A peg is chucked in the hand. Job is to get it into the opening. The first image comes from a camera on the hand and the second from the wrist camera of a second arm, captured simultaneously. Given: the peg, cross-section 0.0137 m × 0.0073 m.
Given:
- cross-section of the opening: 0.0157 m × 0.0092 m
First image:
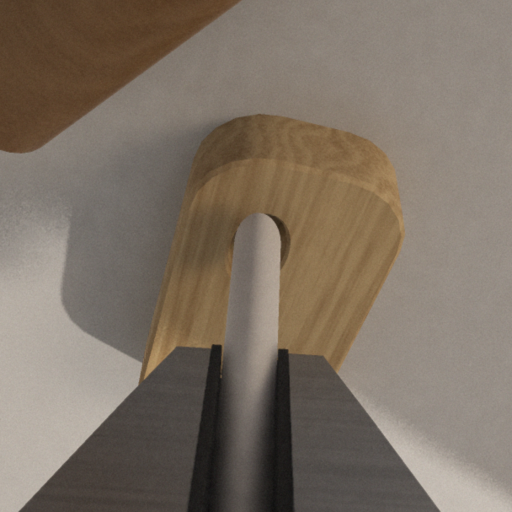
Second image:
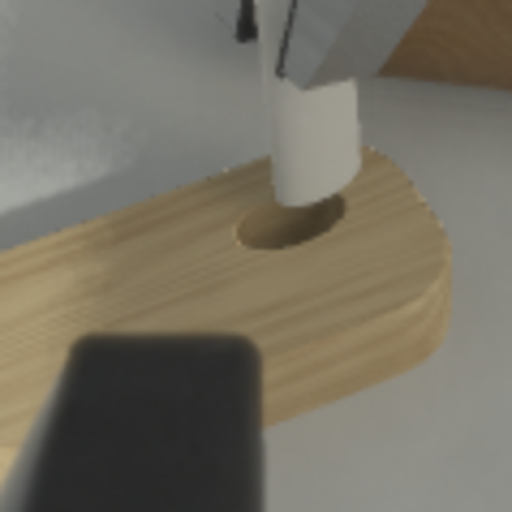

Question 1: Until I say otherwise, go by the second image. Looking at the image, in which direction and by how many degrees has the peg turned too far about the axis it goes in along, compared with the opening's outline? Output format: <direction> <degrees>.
counterclockwise 12
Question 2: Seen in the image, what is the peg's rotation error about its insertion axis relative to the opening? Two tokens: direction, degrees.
anticlockwise 12
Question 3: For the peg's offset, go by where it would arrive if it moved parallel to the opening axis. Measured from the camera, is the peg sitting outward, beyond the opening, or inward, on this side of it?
Outward
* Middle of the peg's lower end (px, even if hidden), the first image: [257, 241]
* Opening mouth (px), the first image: [257, 251]
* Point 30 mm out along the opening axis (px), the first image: [248, 404]
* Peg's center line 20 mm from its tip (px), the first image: [251, 342]
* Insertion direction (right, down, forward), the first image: [0.06, -0.62, 0.79]
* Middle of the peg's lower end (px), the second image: [318, 183]
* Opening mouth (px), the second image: [289, 218]
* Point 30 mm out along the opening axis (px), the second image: [277, 55]
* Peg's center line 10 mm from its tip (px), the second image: [314, 131]
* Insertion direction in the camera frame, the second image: [0.03, 0.63, 0.78]
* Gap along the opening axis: 3 mm
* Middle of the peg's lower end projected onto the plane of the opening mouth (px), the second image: [319, 201]
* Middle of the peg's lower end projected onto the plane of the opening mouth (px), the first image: [258, 227]
